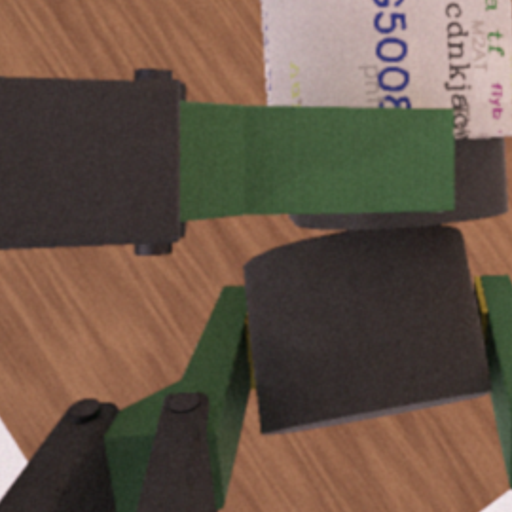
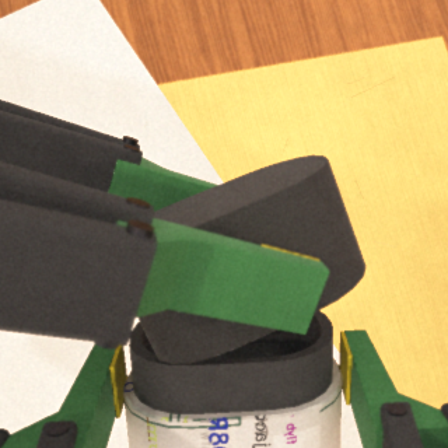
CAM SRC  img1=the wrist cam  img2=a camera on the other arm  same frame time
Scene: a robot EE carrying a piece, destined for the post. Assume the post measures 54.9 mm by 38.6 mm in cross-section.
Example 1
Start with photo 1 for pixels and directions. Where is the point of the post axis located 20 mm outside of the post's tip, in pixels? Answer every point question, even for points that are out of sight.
(399, 315)
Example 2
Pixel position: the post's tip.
(392, 212)
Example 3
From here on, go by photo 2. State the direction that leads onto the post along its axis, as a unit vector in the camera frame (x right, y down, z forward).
[0.00, 0.95, 0.32]
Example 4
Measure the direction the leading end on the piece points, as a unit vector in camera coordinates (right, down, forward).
[0.34, 0.89, 0.30]
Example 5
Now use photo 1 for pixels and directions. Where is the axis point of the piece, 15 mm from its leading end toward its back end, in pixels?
(369, 337)
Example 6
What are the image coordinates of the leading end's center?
(358, 262)
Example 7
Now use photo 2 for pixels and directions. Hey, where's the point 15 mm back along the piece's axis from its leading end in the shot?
(238, 252)
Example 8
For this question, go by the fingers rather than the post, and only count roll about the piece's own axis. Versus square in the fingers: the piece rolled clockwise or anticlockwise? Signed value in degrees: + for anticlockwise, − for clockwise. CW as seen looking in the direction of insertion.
1
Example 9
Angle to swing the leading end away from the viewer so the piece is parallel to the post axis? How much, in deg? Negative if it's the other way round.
2
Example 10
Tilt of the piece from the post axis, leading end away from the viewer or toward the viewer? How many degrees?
2° toward
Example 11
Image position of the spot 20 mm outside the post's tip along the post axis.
(230, 260)
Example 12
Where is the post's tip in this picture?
(233, 329)
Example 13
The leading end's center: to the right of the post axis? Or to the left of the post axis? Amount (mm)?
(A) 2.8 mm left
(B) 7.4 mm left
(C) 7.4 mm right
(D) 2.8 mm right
C
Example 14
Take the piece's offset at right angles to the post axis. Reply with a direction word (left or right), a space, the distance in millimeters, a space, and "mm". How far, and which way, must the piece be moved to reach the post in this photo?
left 7.4 mm
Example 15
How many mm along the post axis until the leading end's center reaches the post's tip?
10.0 mm
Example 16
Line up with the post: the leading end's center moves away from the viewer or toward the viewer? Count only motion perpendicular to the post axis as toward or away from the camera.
Away
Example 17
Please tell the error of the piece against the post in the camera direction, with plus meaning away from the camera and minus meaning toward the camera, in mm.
-6.3 mm
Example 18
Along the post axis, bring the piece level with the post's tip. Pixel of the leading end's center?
(261, 338)
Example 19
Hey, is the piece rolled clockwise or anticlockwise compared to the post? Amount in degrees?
10° anticlockwise
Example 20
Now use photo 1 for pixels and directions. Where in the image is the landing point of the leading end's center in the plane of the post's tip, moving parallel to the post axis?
(355, 212)
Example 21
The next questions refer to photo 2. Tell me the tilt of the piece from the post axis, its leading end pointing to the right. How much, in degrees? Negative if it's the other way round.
20
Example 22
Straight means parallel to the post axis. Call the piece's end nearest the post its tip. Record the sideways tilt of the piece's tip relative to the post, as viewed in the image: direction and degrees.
Right, 20°
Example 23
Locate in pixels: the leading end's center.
(260, 303)
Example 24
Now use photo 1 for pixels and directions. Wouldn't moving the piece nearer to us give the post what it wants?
Yes
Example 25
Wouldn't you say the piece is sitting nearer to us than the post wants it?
No
